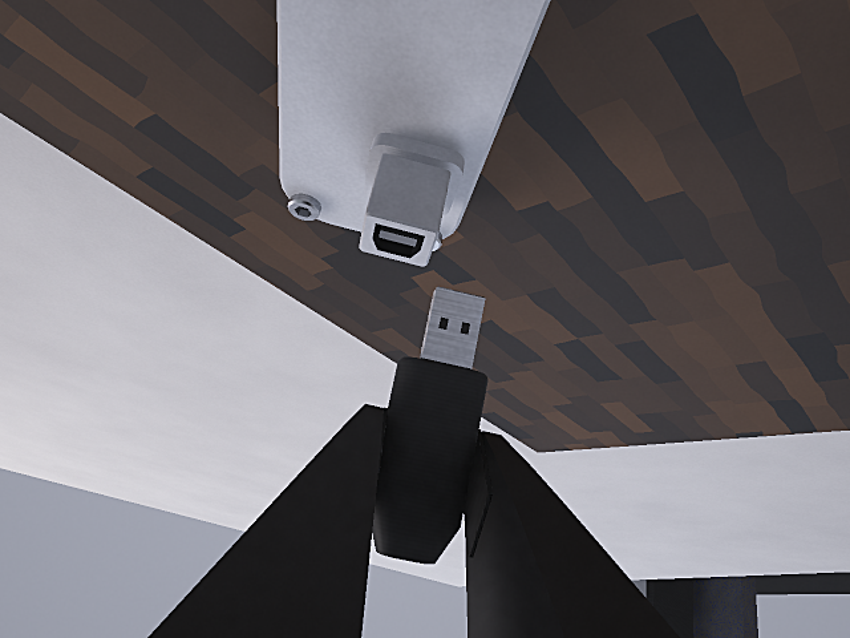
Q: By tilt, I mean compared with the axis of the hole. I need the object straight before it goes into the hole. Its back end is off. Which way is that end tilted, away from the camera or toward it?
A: Away from the camera.
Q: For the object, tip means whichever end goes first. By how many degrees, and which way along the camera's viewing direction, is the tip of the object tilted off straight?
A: 17° toward the camera
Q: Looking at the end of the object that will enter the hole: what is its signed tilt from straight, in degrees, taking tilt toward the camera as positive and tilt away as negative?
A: 17°
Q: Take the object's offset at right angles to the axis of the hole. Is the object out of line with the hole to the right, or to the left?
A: right
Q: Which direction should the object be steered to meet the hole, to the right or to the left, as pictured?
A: It should be steered to the left.
